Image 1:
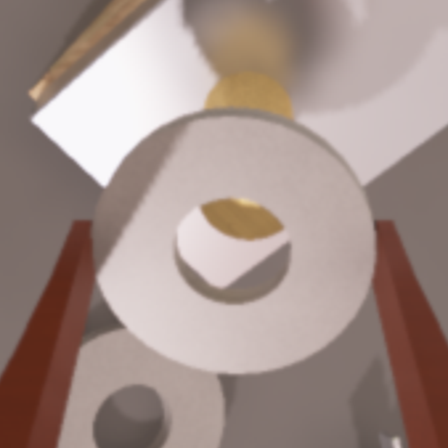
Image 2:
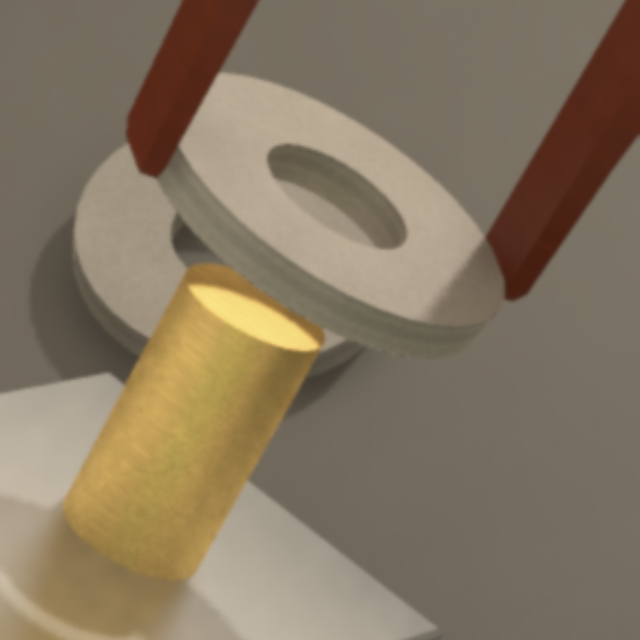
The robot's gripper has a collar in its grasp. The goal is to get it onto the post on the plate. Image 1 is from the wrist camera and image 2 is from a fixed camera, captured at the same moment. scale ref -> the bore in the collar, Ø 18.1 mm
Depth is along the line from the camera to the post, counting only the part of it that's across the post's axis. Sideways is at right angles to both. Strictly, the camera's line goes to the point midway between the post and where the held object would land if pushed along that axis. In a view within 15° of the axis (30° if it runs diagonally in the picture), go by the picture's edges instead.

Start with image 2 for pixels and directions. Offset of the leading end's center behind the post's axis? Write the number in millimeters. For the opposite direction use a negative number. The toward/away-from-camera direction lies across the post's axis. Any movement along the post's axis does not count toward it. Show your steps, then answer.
Image 2: leading end at (313, 230), post at (255, 306)
Image 1: leading end at (234, 238), post at (250, 196)
Let g be the gap along the axis, d the offset away from image 2's camera, and s the offset to the right in image 2
s ≈ 1.6 mm
In image 2 it looks 10.6 mm out along the axis: 0.94 g + 0.35 d = 10.6
In image 1 it looks 6.6 mm out along the axis: 0.49 g + 0.78 d - 0.39 s = 6.6
Solving: g = 10.2 mm, d = 2.8 mm
Answer: 2.8
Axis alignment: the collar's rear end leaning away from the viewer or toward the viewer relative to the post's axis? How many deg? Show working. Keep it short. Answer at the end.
If it were straight, the collar would be seen about 71° from end-on
It's seen about 66° from end-on
Its rear end leans 71 - 66 = 5° toward the viewer, so its leading end points away from the viewer
Answer: toward, 5°
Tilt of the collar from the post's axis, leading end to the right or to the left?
left
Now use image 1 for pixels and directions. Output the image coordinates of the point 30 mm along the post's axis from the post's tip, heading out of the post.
(253, 302)
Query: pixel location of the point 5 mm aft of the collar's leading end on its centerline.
(232, 252)
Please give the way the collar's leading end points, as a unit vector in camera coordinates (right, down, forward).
[0.06, -0.41, 0.91]
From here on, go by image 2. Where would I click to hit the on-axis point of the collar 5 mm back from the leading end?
(337, 196)
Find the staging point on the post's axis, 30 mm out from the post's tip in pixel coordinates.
(378, 80)
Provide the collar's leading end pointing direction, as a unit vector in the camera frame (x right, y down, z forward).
[-0.44, 0.74, 0.51]
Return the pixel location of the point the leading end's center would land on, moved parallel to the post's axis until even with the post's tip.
(271, 305)
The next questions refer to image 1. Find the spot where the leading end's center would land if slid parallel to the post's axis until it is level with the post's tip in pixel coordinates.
(234, 205)
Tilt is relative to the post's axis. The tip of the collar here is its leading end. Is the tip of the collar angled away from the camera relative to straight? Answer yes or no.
yes
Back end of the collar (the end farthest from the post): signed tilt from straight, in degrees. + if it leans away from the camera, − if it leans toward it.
-7°
